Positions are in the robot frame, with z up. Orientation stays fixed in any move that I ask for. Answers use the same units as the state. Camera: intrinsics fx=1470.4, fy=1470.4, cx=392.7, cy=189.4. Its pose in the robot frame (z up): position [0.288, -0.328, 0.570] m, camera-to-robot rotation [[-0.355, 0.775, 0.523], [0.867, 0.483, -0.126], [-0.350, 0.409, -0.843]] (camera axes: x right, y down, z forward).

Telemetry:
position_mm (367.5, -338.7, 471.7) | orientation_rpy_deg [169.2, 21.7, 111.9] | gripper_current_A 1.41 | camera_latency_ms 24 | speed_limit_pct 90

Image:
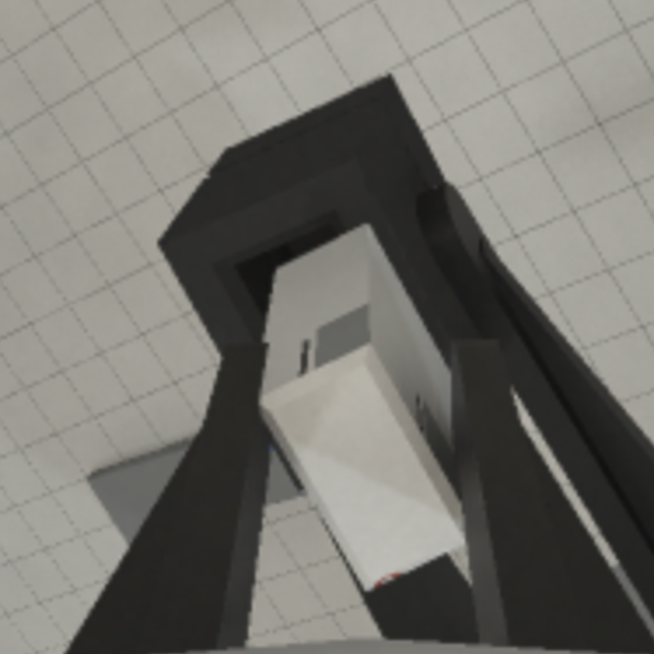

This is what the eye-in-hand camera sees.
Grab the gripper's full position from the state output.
(367.5, -338.7, 471.7)
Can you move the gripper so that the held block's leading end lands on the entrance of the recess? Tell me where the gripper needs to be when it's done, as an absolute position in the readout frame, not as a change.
(372.0, -342.2, 470.7)
